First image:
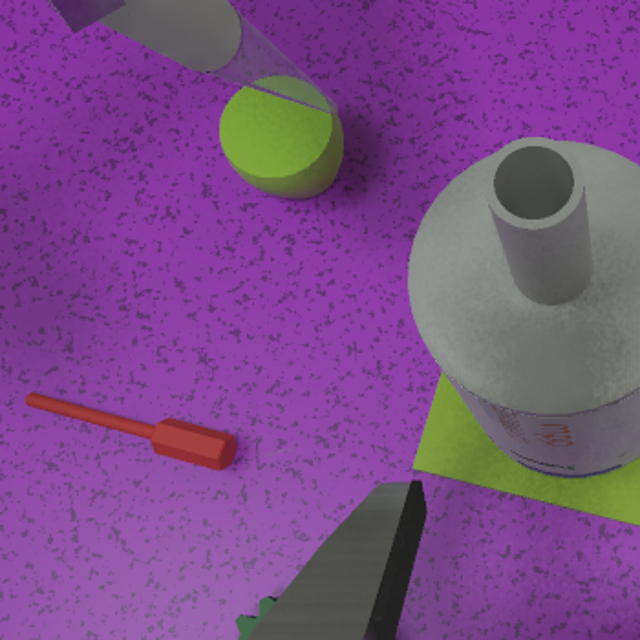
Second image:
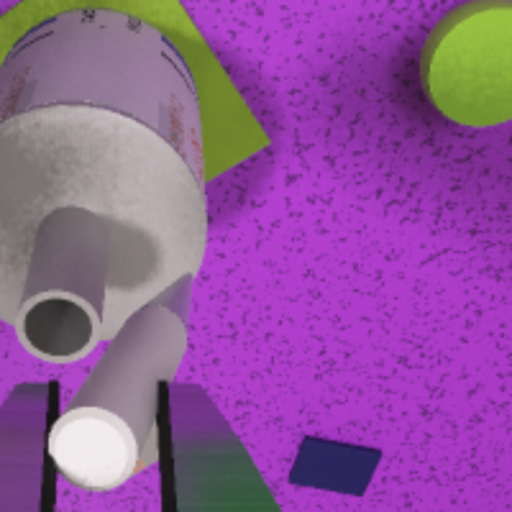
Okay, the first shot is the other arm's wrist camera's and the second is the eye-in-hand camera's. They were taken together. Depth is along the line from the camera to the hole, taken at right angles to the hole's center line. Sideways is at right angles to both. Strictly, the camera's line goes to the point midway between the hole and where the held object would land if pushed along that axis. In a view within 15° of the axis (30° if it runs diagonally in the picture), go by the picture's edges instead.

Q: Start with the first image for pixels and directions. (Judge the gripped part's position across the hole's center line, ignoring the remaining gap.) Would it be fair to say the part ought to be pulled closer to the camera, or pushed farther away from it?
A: pulled
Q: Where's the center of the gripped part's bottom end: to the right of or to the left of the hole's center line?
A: left
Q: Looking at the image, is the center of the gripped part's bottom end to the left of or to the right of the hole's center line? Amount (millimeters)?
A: 29 mm left
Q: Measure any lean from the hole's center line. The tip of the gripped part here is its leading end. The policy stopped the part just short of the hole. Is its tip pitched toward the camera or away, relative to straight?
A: Its tip is pitched away from the camera.
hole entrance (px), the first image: (533, 182)
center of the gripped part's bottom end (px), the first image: (332, 108)
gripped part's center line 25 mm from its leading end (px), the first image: (263, 67)
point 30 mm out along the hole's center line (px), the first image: (514, 94)
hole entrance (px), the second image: (58, 327)
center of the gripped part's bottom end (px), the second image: (188, 277)
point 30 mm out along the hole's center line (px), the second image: (43, 411)
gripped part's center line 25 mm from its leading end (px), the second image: (169, 311)
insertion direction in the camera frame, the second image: [0.05, -0.55, 0.84]
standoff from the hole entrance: 14 mm
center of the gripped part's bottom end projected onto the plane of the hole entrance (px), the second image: (187, 244)
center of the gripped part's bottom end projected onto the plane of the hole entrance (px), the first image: (354, 147)
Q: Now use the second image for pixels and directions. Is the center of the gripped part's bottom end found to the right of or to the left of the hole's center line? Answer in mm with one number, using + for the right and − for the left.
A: 26
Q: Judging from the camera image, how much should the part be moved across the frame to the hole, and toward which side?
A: 26 mm toward the left
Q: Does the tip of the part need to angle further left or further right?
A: Further left
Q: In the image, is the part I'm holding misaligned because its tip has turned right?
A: Yes
